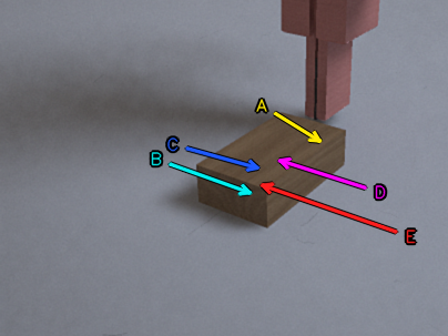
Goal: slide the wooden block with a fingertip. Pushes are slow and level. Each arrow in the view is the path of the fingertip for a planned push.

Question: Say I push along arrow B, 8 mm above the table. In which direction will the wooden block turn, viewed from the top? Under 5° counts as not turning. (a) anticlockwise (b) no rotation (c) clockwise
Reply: a
